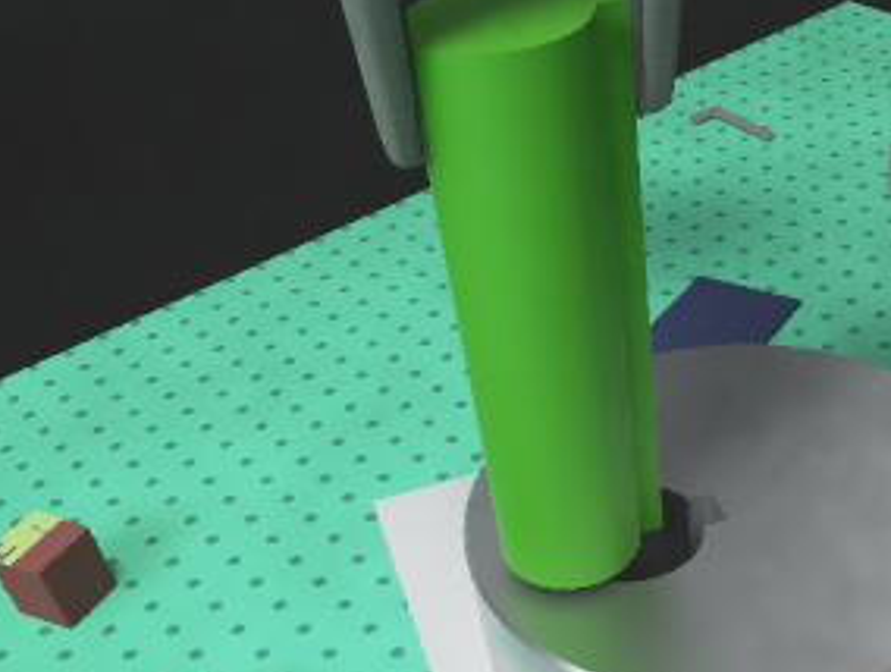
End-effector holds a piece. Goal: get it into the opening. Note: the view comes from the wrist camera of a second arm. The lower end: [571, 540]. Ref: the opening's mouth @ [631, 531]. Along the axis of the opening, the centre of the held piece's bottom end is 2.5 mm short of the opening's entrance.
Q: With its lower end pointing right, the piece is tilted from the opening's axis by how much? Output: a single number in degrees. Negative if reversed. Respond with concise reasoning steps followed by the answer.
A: Lower end at [571, 540]
50 mm back along its center line: [542, 336]
If it were straight, that would be at [541, 336]
The difference has a component of 1.3 px right
At about 5.43 px/mm, that's 1.3 / 5.43 = 0.2 mm
Its rear end leans asin(0.2 / 50) = 0° that way
Final answer: 0

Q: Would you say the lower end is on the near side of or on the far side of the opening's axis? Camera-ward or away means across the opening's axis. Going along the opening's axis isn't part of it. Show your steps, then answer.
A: Lower end at [571, 540], opening at [631, 531]
Gap along the axis ≈ 2.5 mm
Pushed straight in, it lands at [572, 549]
Its miss has a component of 11.2 px to the near side
Scale that way ≈ 3.05 px/mm
Offset = 11.2 / 3.05 = 3.7 mm
Final answer: near side

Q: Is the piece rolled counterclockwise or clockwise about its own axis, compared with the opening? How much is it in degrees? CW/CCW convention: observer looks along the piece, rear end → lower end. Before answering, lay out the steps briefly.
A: Across its lower end, its midline runs from [494, 563] to [646, 519]
Matched to the opening, that would run from [494, 563] to [646, 519]
So it's rolled about 0°
Final answer: 0°

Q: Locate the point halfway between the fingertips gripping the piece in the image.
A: [528, 126]

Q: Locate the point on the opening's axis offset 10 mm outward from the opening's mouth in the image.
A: [628, 495]

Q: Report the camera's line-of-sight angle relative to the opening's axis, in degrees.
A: 49°
